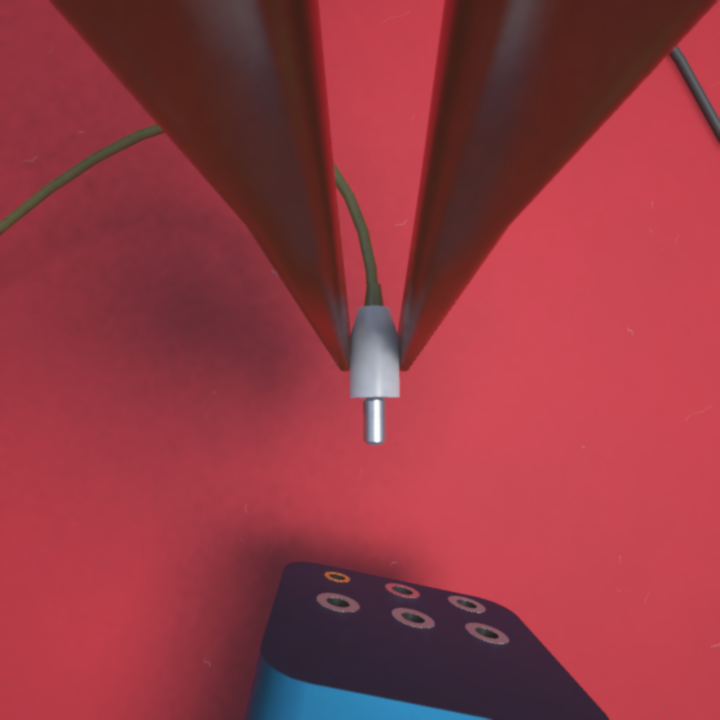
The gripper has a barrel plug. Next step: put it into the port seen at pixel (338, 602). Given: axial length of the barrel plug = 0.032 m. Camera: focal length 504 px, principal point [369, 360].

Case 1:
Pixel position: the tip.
[375, 444]

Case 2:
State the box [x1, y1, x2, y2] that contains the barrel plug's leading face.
[367, 443, 383, 444]

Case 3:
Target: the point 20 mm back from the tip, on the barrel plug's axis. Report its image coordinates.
[374, 359]

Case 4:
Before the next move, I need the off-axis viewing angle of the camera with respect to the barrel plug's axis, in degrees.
86.6

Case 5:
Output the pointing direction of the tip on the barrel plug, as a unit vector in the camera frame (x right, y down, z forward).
[0.01, 0.99, -0.11]

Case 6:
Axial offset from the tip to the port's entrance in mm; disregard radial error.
39.0 mm

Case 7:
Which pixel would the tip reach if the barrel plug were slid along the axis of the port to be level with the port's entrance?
[337, 613]

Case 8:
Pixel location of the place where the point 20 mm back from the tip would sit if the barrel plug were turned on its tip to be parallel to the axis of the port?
[393, 362]

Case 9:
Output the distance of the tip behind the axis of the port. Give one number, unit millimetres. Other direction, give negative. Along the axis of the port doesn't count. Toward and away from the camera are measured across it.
-7.0

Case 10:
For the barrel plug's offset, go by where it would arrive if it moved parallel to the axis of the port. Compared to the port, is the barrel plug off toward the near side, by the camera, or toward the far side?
Toward the near side, 7.0 mm.

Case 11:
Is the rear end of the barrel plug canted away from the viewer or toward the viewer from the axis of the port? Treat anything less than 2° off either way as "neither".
neither

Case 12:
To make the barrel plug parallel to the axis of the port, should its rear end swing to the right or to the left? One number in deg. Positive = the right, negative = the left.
13.1
